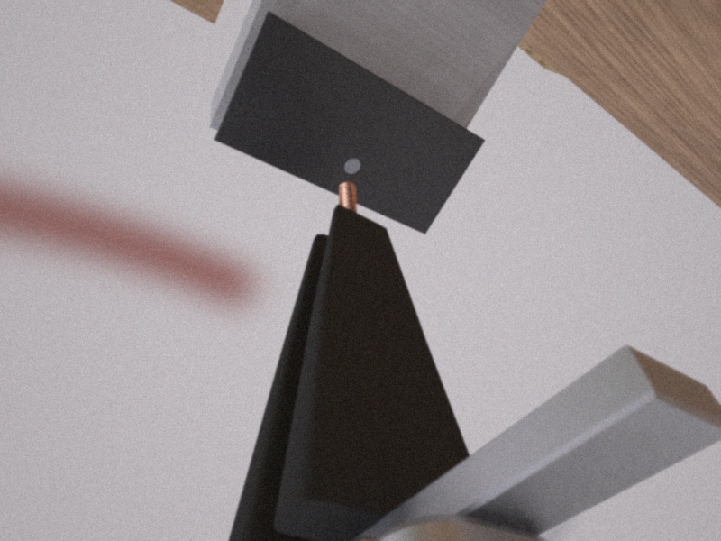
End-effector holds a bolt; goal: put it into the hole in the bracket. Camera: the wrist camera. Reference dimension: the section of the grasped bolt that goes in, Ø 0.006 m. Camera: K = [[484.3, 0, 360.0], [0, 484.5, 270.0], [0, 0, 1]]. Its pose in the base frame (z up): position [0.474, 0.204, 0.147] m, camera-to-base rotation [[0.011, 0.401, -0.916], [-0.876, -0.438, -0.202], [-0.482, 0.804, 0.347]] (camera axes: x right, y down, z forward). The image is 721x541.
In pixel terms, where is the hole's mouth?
(352, 166)
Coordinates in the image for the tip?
(347, 188)
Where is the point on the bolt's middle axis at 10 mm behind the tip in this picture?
(347, 203)
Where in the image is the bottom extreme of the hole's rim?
(353, 175)
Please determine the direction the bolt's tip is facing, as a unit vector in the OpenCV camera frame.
[-0.03, -0.64, 0.77]
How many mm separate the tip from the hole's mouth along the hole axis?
21.1 mm
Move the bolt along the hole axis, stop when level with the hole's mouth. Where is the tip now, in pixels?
(335, 168)
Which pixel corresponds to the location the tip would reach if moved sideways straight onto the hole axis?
(366, 186)
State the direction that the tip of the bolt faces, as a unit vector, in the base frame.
[-0.96, 0.15, -0.23]
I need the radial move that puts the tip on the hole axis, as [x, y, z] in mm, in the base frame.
[-1.5, -5.7, -3.6]
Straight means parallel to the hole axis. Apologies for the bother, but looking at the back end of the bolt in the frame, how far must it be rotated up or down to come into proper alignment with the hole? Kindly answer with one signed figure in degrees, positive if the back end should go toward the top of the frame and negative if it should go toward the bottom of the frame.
+8.5°
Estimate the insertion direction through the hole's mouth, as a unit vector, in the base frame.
[-0.97, 0.26, 0.00]
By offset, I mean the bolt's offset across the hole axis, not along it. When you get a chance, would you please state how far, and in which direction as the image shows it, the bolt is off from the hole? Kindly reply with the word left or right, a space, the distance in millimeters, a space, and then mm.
left 6.9 mm
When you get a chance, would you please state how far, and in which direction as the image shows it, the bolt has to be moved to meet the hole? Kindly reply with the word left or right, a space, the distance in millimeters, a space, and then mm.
right 6.9 mm
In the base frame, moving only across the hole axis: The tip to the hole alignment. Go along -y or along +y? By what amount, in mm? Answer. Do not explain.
5.7 mm -y
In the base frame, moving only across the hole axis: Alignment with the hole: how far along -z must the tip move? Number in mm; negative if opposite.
3.6
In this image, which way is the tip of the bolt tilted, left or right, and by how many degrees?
Right, 11.8 degrees
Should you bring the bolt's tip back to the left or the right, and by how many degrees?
The left, 11.8°
